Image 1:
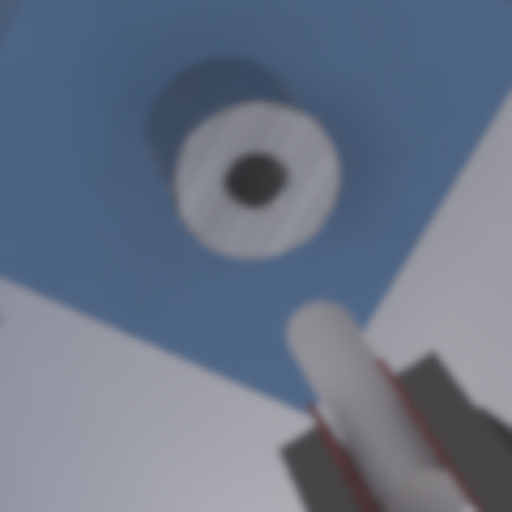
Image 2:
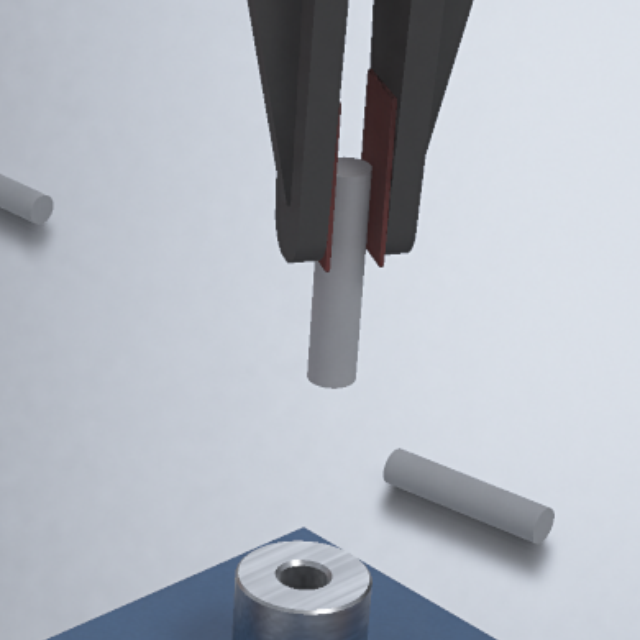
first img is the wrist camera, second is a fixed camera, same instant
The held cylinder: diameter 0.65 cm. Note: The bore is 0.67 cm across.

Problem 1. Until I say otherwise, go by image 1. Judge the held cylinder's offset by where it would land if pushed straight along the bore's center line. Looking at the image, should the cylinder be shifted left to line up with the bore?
No
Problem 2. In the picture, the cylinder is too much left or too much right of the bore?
Too much left
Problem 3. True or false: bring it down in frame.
False
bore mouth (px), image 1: (256, 183)
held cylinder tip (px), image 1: (320, 332)
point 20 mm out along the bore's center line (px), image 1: (305, 258)
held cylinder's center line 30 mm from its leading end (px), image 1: (425, 504)
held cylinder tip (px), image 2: (331, 377)
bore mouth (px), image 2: (303, 574)
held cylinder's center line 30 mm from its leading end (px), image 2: (346, 168)
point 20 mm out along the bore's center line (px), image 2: (312, 448)
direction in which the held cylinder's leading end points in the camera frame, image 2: [0.02, 0.86, 0.51]
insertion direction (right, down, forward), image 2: [0.02, 0.86, 0.51]
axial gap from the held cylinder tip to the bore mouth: 29.2 mm
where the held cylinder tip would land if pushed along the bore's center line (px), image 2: (318, 563)
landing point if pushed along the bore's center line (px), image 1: (247, 212)
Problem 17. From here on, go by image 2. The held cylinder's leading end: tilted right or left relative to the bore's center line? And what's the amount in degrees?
0°
